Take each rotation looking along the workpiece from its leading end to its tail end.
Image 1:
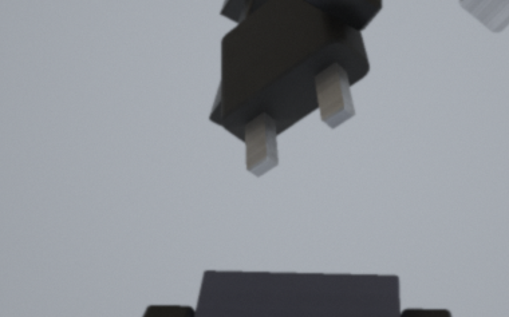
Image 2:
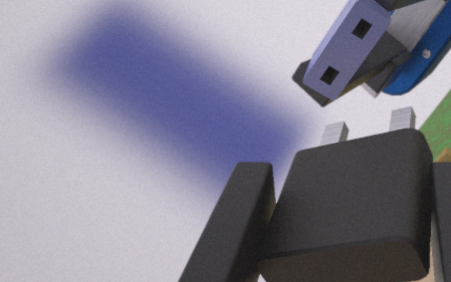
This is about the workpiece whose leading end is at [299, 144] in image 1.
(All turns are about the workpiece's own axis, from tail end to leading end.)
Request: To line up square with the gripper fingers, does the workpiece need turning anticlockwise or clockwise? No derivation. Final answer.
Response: Anticlockwise
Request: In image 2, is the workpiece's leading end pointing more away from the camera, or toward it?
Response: Away
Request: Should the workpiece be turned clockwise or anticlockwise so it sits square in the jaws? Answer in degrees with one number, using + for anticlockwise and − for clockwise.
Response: 20
